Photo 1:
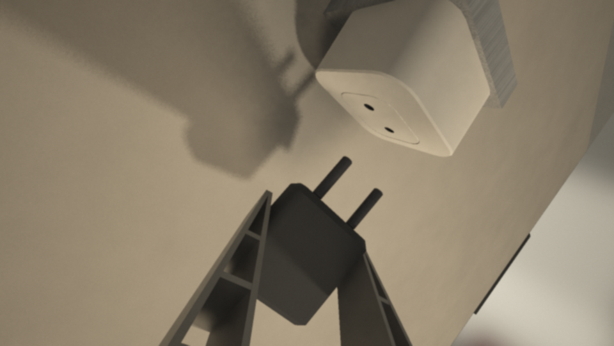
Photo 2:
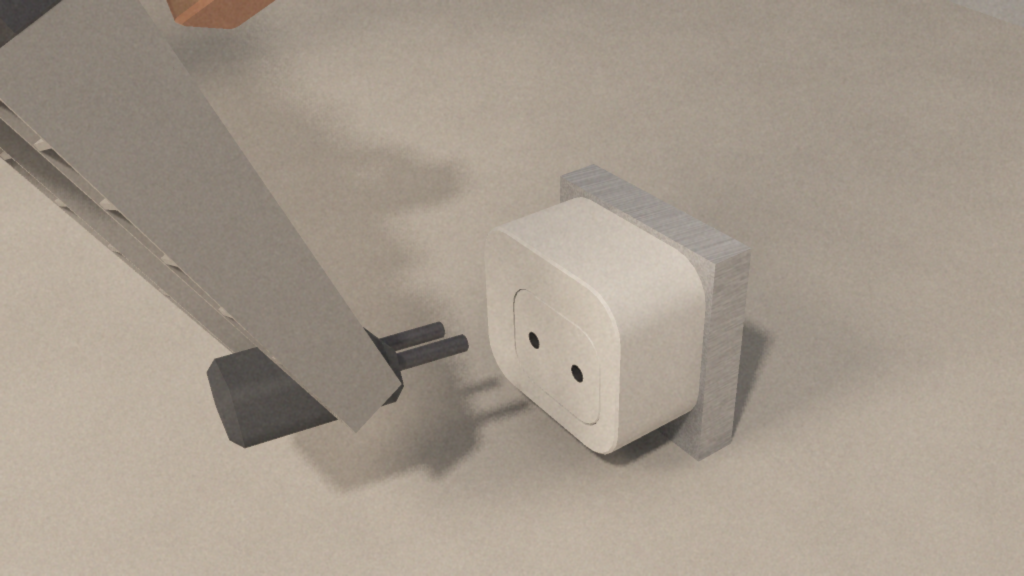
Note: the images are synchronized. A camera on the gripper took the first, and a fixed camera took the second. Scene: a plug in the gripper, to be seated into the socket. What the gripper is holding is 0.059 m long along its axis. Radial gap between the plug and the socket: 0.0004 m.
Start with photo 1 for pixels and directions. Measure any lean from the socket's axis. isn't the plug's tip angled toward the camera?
no
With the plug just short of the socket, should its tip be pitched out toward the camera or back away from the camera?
Out toward the camera
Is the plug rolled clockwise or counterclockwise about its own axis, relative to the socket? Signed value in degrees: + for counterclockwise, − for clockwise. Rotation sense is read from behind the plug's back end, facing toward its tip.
22
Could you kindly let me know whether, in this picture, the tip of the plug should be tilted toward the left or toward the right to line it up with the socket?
The tip should be tilted toward the left.
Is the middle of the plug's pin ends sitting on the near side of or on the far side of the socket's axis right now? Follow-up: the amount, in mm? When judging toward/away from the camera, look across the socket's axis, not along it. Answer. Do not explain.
Near side, 14.8 mm
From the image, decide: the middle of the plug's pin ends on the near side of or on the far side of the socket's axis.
Near side
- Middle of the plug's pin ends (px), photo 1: (364,175)
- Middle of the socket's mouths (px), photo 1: (379,119)
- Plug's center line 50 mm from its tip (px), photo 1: (279,275)
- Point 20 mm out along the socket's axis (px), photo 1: (356,156)
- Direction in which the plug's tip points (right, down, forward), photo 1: [0.66, -0.75, 0.10]
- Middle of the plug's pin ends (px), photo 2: (454,335)
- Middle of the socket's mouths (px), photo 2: (555,356)
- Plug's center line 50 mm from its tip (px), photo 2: (257,392)
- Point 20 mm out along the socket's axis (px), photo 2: (493,384)
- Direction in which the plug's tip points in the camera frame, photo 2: [0.91, -0.26, 0.32]
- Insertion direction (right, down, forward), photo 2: [0.82, -0.33, 0.47]
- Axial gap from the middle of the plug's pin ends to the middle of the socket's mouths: 26.9 mm
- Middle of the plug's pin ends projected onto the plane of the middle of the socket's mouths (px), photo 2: (540,299)
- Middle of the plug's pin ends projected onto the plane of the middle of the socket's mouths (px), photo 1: (400,117)
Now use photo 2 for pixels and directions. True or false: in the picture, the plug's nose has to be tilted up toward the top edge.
True
